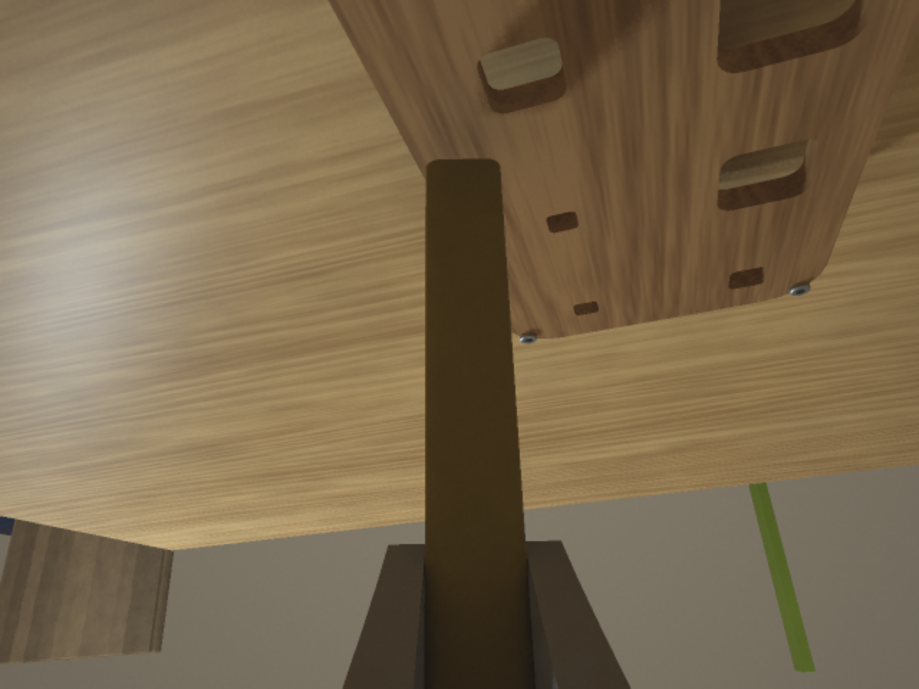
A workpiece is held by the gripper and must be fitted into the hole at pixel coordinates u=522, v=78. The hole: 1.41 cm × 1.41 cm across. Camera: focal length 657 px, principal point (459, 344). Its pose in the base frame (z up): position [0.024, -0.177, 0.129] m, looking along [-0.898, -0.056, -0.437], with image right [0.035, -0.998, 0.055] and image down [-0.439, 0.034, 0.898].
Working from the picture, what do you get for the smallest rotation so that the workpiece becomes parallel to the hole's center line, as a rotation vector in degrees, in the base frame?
[2, -2, 0]
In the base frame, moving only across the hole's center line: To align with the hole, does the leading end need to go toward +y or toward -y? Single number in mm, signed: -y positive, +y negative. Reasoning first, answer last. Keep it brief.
Move to the right ≈ 12.7 mm, along [0.15, -0.99, 0.00]
Move further from the camera ≈ -14.6 mm, along [-0.99, -0.15, 0.00]
y: 12.7 × -0.99 + -14.6 × -0.15 = -10.4 mm
Answer: 10.4
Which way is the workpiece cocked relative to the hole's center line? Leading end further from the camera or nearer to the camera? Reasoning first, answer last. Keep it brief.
If it were straight, the workpiece would be seen about 51° from end-on
It's seen about 49° from end-on
Its back end leans 51 - 49 = 2° nearer to the camera, so its leading end points further from the camera
Answer: further
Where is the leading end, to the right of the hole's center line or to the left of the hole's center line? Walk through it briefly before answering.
Leading end at (463, 184), hole at (522, 78)
Gap along the axis ≈ 9.7 mm
Pushed straight in, it lands at (460, 145)
Its miss has a component of 69.1 px to the left
Scale that way ≈ 5.43 px/mm
Offset = 69.1 / 5.43 = 12.7 mm
Answer: left
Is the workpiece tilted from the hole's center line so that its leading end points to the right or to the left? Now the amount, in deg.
right, 2 degrees
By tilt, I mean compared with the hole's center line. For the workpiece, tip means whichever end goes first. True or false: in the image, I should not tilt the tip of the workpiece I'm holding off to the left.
False
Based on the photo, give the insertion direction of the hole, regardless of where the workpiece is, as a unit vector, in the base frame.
[0.00, 0.00, -1.00]
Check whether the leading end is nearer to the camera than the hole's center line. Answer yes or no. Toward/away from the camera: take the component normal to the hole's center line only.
no
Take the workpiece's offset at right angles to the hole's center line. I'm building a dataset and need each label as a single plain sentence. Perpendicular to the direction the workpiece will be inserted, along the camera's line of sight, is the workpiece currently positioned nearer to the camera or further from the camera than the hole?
It is positioned further from the camera.
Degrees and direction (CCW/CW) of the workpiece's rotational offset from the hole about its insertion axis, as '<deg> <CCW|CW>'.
17 CW
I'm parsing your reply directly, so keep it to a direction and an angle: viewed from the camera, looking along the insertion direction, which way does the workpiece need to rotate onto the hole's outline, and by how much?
counterclockwise 17°
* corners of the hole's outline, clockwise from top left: (473, 57), (556, 33), (569, 97), (493, 116)
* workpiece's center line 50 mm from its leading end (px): (471, 436)
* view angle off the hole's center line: 43 degrees
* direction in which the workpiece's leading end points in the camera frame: [-0.02, -0.89, 0.46]
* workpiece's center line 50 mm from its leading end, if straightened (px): (481, 438)
